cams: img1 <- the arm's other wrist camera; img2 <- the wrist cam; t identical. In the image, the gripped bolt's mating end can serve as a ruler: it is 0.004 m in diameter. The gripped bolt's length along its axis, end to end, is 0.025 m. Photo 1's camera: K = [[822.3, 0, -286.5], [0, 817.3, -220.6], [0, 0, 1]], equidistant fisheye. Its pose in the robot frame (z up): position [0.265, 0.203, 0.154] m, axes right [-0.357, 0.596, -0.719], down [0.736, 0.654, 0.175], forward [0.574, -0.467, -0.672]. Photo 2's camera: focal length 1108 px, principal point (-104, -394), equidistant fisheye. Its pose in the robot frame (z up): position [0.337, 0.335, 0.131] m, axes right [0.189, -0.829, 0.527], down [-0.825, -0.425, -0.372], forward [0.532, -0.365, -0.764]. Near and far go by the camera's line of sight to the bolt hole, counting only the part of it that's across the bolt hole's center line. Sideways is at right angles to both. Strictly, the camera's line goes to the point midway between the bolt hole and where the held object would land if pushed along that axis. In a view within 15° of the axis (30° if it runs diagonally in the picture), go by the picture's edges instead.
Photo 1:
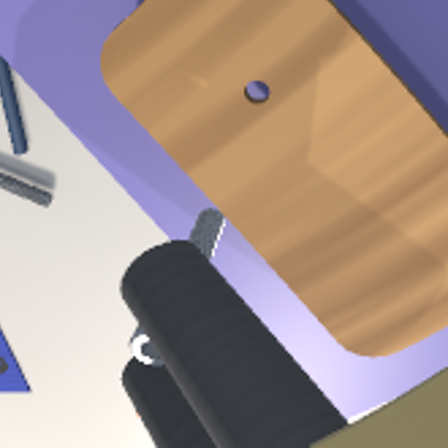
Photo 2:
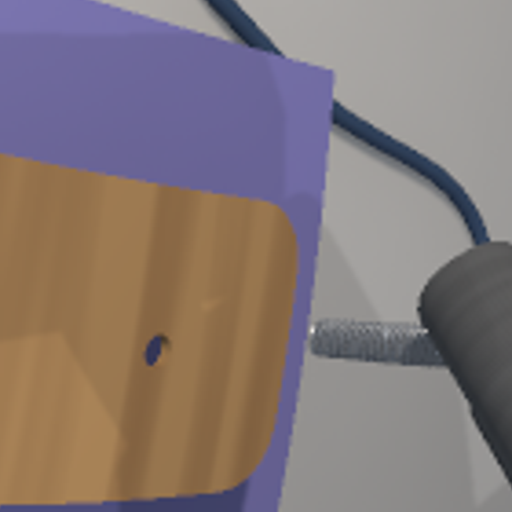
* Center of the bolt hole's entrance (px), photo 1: (257, 92)
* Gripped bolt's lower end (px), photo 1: (211, 218)
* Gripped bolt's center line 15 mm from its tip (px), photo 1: (180, 293)
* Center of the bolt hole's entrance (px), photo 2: (158, 351)
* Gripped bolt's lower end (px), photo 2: (320, 337)
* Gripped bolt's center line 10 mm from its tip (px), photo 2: (403, 344)
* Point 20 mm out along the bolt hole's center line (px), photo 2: (295, 370)
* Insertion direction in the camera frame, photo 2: [-0.53, 0.37, 0.76]
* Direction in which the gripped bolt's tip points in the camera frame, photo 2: [-0.48, 0.38, 0.79]
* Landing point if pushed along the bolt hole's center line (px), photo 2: (139, 318)
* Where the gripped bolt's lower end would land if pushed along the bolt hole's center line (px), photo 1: (254, 122)

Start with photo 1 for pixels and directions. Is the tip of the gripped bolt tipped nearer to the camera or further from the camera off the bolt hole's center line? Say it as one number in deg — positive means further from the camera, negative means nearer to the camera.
-1

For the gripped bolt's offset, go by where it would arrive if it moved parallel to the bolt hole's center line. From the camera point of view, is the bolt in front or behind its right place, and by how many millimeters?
Behind, 5.3 mm

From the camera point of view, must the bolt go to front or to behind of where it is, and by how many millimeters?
To front, 5.3 mm

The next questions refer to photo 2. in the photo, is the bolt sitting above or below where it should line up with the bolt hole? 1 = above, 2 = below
1

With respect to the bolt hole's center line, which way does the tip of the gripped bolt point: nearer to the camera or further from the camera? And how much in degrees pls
Further, 3°

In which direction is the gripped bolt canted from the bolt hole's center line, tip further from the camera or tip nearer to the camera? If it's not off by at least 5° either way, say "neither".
neither
